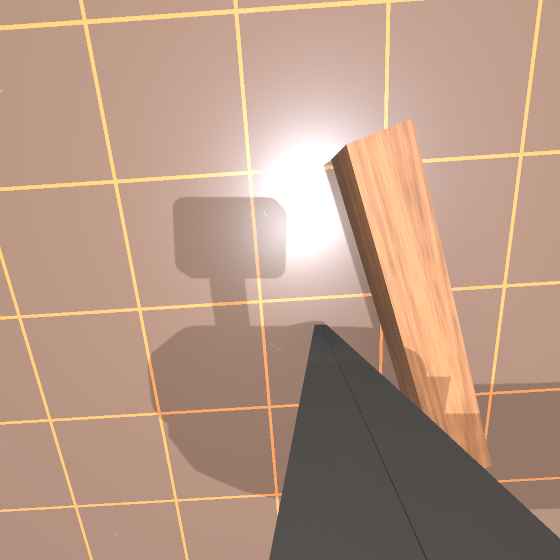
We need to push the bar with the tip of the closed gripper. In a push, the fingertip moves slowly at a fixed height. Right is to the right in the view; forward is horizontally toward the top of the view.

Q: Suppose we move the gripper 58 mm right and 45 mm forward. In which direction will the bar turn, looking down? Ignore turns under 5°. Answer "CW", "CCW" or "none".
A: CW
